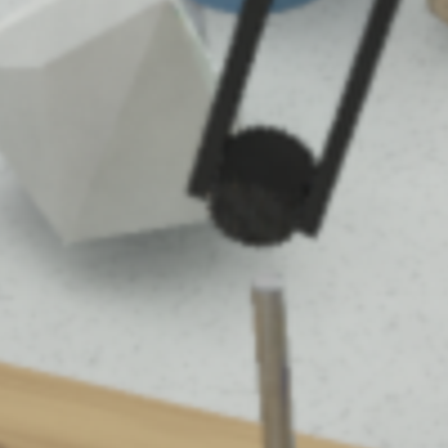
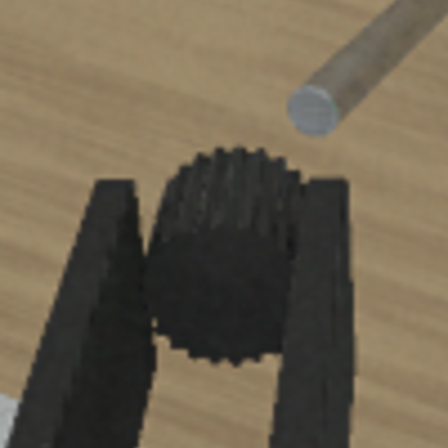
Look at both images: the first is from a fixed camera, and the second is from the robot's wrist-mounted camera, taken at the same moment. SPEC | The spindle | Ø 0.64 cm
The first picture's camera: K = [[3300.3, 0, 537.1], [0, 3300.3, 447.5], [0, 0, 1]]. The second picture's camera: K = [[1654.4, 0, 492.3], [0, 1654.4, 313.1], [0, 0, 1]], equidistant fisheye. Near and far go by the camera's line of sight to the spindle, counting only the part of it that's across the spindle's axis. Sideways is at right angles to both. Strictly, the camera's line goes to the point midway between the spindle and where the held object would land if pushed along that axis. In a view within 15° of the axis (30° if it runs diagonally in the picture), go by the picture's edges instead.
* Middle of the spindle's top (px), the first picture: [267, 280]
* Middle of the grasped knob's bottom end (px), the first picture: [252, 214]
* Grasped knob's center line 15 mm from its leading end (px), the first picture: [271, 158]
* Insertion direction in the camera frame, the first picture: [0.00, 0.75, 0.66]
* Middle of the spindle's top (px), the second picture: [311, 113]
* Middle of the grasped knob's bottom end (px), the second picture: [240, 216]
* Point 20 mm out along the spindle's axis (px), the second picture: [239, 183]
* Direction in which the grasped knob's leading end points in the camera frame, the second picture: [-0.02, -0.57, 0.82]
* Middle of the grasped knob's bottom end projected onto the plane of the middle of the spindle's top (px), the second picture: [307, 148]
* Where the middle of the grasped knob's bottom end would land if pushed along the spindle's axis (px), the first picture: [258, 294]

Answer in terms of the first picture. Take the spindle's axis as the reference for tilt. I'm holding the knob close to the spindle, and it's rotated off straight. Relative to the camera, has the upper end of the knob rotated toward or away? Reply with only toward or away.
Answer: toward

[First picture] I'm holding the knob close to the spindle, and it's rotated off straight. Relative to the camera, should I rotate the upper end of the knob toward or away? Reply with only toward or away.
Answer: away

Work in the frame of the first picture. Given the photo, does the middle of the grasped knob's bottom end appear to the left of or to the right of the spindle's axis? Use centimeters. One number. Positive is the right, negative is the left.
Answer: -0.2

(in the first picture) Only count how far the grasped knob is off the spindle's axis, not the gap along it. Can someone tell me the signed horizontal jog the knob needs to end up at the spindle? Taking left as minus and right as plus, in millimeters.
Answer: +2 mm

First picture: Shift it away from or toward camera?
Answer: Away

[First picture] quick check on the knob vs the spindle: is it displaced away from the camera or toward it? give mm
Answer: toward the camera, 4 mm

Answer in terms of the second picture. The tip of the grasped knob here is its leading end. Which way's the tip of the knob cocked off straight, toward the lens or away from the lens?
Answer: Away

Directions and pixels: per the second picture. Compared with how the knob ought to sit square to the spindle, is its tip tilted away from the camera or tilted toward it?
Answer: Away from the camera
